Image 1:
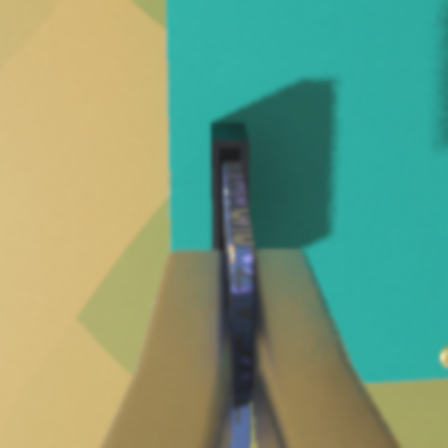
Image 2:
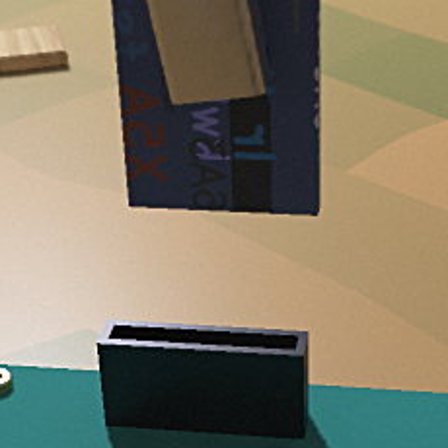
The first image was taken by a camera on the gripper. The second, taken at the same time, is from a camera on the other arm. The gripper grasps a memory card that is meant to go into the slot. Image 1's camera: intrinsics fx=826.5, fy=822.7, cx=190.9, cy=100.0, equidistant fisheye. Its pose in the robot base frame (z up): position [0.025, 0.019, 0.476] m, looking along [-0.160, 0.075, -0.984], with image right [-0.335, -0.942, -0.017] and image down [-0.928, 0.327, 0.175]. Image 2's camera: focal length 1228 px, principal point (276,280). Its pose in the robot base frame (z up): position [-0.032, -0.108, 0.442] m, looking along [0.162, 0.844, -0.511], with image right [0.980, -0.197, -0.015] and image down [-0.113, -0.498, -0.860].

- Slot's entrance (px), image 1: (229,225)
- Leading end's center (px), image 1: (232,247)
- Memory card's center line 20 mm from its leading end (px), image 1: (237,308)
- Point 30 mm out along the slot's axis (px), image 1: (236,302)
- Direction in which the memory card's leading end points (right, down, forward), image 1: [0.02, -0.18, 0.98]
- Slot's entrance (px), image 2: (203,337)
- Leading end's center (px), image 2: (224,208)
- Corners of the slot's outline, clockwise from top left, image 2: (114,324), (298,335), (295,350), (107,338)
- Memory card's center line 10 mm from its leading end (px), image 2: (221,135)
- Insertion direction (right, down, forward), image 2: [0.01, 0.86, 0.51]
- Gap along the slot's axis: 19 mm
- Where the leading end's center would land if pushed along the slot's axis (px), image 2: (229,337)
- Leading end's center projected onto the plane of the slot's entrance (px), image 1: (228,204)
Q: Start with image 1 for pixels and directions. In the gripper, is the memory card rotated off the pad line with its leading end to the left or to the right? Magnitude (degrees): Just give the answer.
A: 0 deg
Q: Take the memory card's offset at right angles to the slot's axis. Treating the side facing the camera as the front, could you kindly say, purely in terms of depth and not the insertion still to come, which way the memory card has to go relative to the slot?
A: Toward the back
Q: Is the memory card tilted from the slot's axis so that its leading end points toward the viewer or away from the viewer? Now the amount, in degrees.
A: 0 deg
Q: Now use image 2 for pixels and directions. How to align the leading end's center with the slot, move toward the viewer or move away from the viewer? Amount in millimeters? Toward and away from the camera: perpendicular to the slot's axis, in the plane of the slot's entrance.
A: 0 mm
